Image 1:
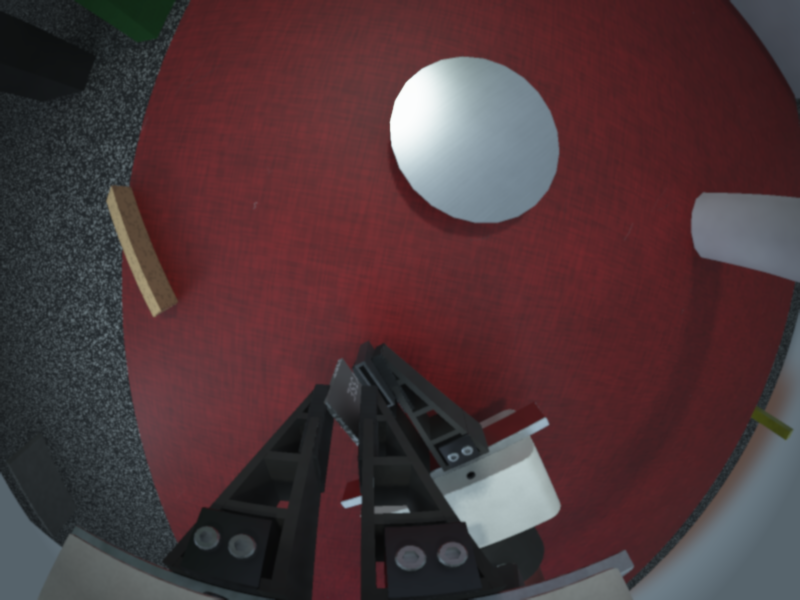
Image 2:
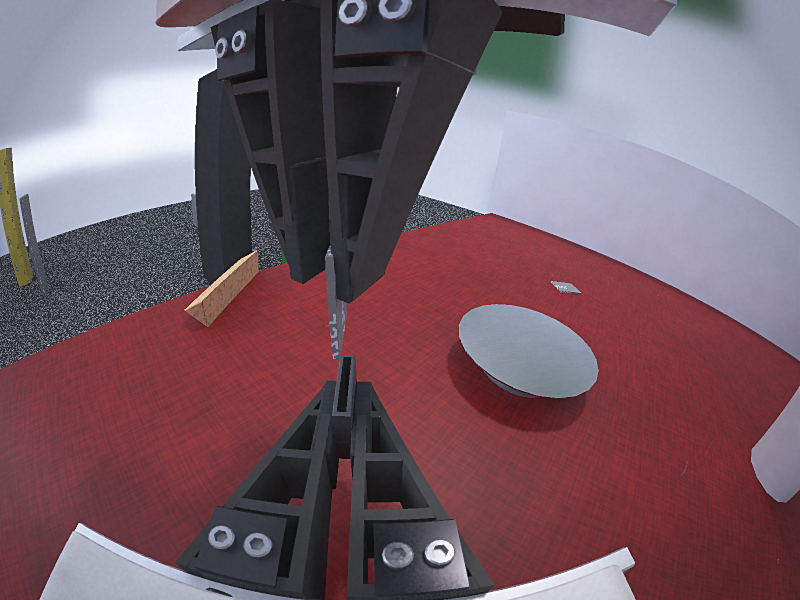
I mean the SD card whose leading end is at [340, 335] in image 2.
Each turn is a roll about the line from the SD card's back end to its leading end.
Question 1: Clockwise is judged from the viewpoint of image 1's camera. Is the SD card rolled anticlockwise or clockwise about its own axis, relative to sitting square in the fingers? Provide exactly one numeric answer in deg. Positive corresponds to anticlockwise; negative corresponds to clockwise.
32
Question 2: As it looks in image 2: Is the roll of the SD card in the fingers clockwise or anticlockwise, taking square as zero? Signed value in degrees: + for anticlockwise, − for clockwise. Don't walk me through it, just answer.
32
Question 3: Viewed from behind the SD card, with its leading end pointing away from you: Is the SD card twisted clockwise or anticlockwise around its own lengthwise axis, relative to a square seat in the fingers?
Anticlockwise
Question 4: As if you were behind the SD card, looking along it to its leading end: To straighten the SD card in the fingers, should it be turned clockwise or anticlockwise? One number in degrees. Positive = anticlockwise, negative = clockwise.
-32
